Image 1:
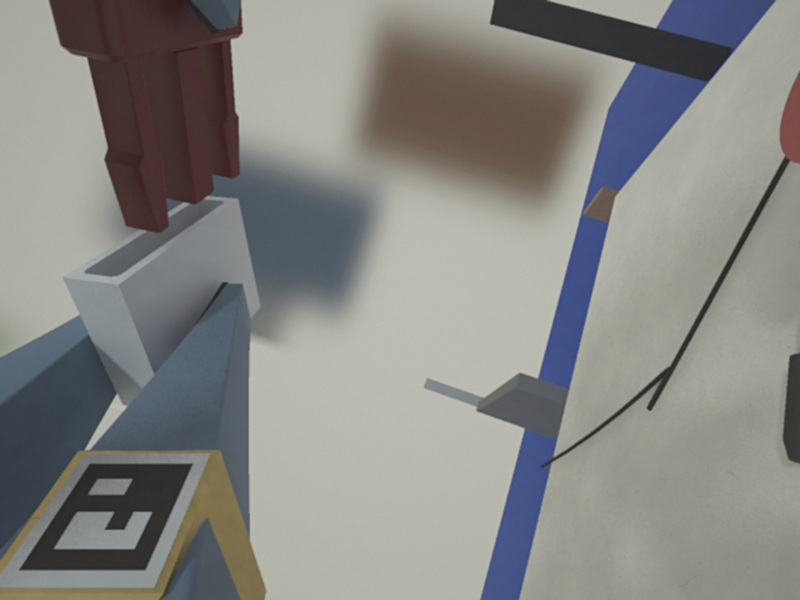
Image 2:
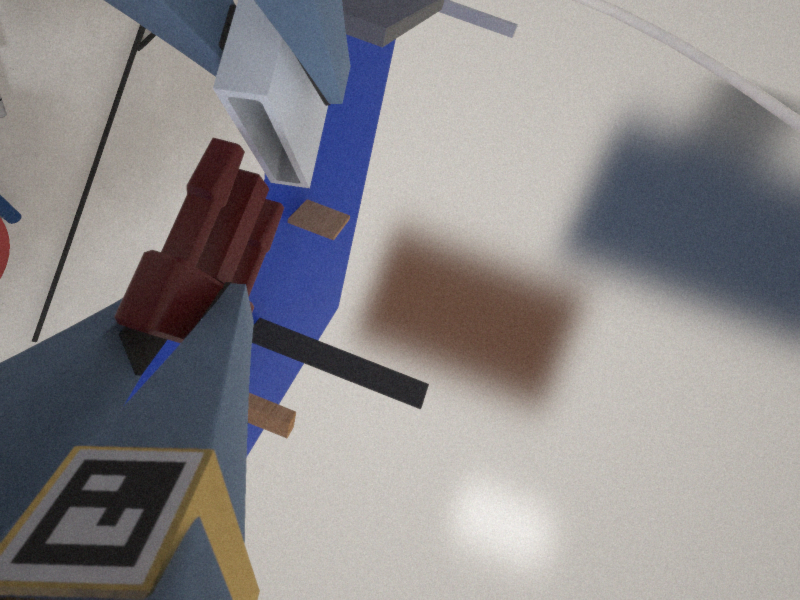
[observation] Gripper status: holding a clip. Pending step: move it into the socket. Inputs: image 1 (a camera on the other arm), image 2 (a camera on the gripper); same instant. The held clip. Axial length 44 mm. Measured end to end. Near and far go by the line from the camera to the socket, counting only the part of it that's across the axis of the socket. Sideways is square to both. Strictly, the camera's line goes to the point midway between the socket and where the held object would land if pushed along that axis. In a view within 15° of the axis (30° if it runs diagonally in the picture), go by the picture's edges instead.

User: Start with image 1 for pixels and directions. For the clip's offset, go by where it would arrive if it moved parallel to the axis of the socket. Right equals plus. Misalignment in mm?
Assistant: 6.7 mm

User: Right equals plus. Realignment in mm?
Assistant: -6.7 mm
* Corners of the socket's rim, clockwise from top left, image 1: (80, 273), (198, 198), (226, 201), (116, 277)

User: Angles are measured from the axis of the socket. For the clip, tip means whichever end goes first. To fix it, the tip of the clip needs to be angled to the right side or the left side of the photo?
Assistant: It needs to be angled to the right side.

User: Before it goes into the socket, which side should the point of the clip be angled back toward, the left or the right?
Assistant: It should be angled back toward the right.

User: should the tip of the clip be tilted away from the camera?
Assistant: no

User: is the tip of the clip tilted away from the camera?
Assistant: yes
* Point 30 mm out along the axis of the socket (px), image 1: (114, 73)
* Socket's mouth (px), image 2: (269, 146)
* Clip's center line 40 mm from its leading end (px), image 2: (190, 326)
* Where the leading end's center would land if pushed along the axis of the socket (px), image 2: (258, 155)

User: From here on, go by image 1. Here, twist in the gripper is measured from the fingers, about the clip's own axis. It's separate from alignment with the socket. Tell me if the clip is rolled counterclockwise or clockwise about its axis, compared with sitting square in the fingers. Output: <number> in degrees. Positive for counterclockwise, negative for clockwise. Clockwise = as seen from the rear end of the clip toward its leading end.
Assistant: 3
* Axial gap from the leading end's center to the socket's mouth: 6.2 mm
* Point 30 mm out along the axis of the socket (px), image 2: (240, 262)
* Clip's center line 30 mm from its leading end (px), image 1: (168, 32)

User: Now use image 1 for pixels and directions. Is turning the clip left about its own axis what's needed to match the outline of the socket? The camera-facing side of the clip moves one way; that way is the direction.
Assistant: Yes
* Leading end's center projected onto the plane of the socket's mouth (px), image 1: (197, 223)
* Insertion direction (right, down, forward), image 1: [0.00, 0.83, 0.56]
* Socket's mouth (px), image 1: (164, 231)
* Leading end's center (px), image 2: (252, 177)
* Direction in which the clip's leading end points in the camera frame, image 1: [-0.14, 0.80, 0.58]
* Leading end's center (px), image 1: (190, 196)

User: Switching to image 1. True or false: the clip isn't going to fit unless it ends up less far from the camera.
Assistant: True

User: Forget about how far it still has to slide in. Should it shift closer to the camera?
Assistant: Yes
